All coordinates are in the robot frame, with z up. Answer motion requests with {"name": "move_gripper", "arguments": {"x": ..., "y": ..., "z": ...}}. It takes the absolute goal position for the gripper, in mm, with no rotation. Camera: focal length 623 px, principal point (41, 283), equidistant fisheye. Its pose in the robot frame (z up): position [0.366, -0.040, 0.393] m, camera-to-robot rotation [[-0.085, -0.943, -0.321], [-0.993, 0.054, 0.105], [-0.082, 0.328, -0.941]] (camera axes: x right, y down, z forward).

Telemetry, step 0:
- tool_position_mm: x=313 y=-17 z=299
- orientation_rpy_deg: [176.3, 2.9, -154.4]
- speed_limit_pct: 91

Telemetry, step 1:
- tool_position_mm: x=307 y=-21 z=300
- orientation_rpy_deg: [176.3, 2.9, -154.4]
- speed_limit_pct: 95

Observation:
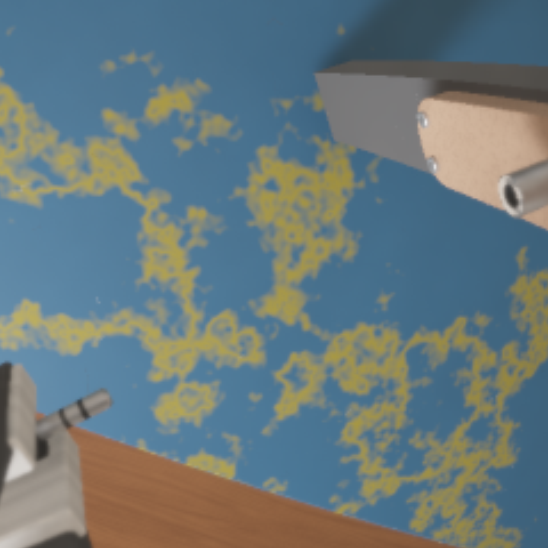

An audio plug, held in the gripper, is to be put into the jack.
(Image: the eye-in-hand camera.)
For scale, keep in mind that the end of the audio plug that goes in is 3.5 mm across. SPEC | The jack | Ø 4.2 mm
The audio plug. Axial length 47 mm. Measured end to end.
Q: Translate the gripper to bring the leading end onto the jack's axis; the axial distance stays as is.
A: {"name": "move_gripper", "arguments": {"x": 317, "y": -18, "z": 303}}

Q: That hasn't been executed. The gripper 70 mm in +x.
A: {"name": "move_gripper", "arguments": {"x": 377, "y": -21, "z": 300}}

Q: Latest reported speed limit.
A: 95%
